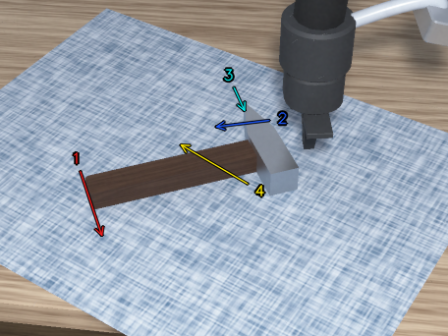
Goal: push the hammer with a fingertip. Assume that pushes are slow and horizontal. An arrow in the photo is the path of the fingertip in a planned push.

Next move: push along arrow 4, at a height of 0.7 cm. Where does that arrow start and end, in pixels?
From (247, 183) to (181, 145)

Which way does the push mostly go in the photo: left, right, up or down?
left

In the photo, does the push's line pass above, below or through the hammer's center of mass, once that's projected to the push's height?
Below it

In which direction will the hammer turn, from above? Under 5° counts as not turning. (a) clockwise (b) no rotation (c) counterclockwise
a
